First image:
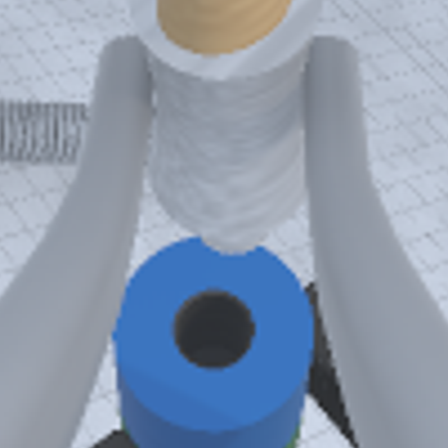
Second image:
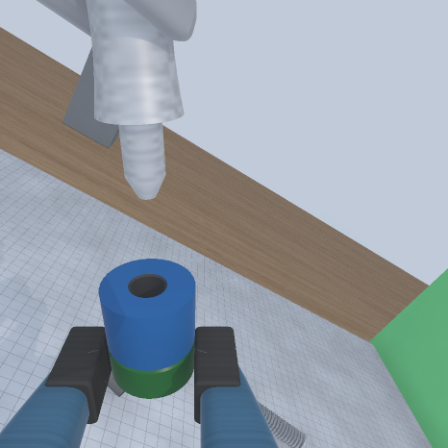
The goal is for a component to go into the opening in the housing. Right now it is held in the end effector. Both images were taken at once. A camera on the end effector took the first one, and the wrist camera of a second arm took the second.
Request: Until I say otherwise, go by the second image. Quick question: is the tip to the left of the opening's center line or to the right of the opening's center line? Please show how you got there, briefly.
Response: Tip at [147, 196], opening at [147, 285]
Gap along the axis ≈ 19.7 mm
Pushed straight in, it lands at [153, 288]
Its miss has a component of 5.4 px to the right
Scale that way ≈ 5.09 px/mm
Offset = 5.4 / 5.09 = 1.1 mm
So: Right

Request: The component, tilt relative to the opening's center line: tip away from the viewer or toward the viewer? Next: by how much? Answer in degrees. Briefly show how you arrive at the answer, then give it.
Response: If it were straight, the component would be seen about 66° from end-on
It's seen about 67° from end-on
Its rear end leans 67 - 66 = 1° away from the viewer, so its tip points toward the viewer
So: Toward, 1°

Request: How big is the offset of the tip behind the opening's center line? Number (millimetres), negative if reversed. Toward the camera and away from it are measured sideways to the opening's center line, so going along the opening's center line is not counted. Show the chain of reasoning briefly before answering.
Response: The second image: tip at [147, 196], opening at [147, 285]
The first image: tip at [234, 236], opening at [213, 328]
Let g be the gap along the axis, d the offset away from the second image's camera, and s the offset to the right in the second image
s ≈ 1.1 mm
In the second image it looks 14.9 mm out along the axis: 0.79 g + 0.61 d - 0.01 s = 14.9
In the first image it looks 1.5 mm across the axis (right is positive): -0.73 d + 0.69 s = 1.5
Solving: g = 19.7 mm, d = -1.0 mm
So: -1.0
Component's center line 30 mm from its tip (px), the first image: [227, 48]
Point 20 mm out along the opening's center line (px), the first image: [216, 234]
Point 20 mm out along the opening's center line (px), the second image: [140, 192]
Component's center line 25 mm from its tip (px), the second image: [130, 19]
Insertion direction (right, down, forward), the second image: [-0.01, 0.83, 0.56]
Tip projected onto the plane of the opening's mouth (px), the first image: [229, 328]
